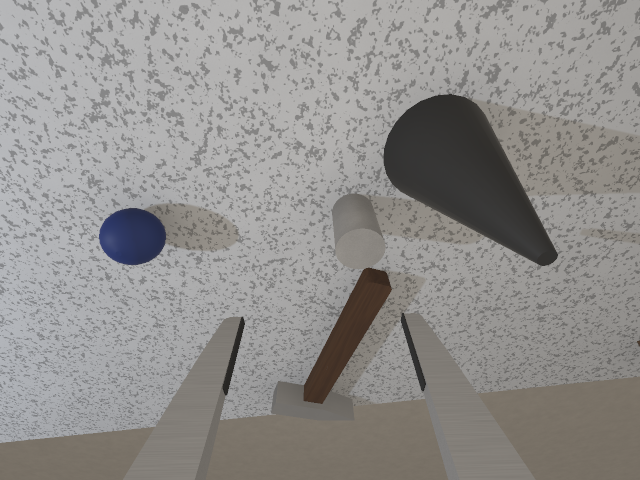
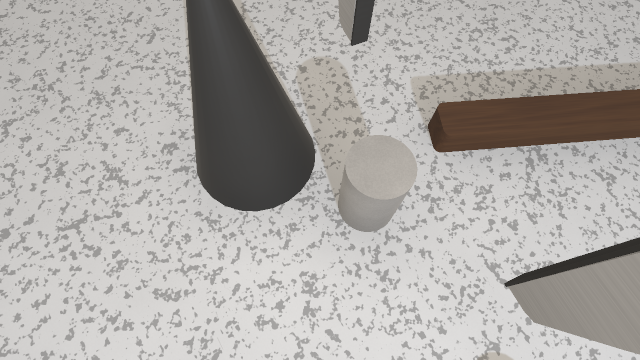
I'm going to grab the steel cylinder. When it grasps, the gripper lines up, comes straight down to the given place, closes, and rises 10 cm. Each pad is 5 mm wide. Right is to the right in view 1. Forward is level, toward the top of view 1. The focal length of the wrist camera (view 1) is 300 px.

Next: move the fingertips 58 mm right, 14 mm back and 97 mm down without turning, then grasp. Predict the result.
A finger hits the steel cylinder on the way in.

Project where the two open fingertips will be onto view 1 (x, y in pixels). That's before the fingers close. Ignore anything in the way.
[354, 227] and [447, 225]

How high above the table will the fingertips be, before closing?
26 mm
